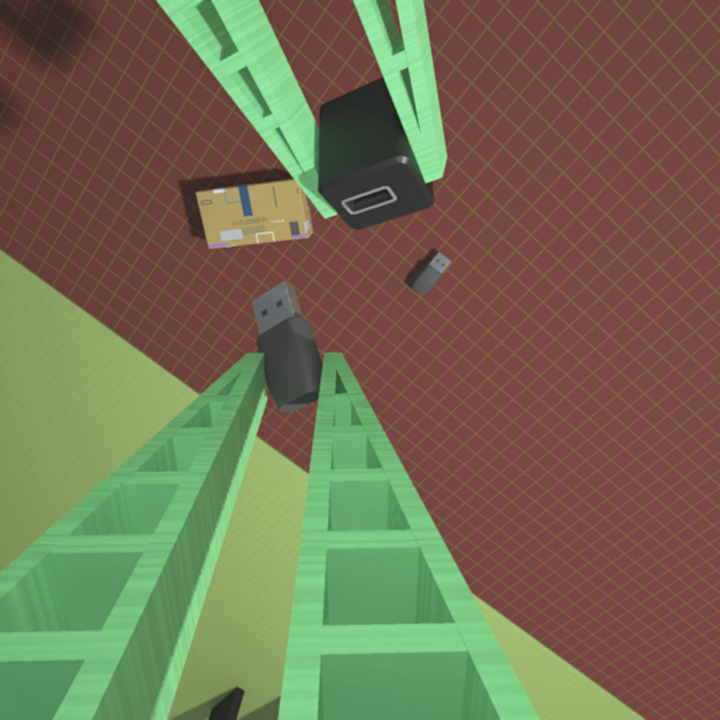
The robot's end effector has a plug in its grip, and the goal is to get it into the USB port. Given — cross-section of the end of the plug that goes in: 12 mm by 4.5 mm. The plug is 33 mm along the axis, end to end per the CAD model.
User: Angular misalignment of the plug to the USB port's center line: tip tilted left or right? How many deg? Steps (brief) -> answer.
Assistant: Tip at x=272, y=293
30 mm back along its center line: x=299, y=390
If it were straight, that would be at x=266, y=397
The difference has a component of 32.5 px right
At about 3.93 px/mm, that's 32.5 / 3.93 = 8.3 mm
Its back end leans asin(8.3 / 30) = 16° that way, so its tip points left
Answer: Left, 16 deg
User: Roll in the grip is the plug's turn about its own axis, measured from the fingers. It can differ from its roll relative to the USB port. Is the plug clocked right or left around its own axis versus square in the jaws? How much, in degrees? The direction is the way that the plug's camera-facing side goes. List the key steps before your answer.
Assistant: Across its tip, its midline runs from x=256, y=303 to x=289, y=282
Square in the fingers, that would run from x=251, y=298 to x=293, y=288
So it's rolled about 32° left
Answer: Left, 32 deg
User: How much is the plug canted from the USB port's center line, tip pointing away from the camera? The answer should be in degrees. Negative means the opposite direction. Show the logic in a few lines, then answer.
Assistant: If it were straight, the plug would be seen about 62° from end-on
It's seen about 58° from end-on
Its back end leans 62 - 58 = 4° towards the camera, so its tip points away from the camera
Answer: 4
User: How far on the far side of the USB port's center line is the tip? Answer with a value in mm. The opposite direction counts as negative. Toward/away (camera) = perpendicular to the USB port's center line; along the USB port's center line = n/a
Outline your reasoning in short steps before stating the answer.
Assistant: Tip at x=272, y=293, USB port at x=368, y=200
Gap along the axis ≈ 20.4 mm
Pushed straight in, it lands at x=275, y=231
Its miss has a component of 34.3 px away from the camera
Scale that way ≈ 2.18 px/mm
Offset = 34.3 / 2.18 = 15.7 mm
Answer: 15.7
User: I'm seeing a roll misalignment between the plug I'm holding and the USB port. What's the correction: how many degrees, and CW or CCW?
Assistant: 3° CW
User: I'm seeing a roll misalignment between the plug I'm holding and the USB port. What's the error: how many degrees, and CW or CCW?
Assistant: 3° CCW
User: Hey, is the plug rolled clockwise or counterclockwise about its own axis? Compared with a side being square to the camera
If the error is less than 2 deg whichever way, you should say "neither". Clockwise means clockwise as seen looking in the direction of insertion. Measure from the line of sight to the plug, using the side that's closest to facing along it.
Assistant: Counterclockwise
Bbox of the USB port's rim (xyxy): [343, 187, 394, 212]
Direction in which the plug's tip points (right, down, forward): [-0.29, -0.88, 0.38]
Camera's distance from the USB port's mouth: 14.5 cm
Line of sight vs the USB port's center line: 52 deg
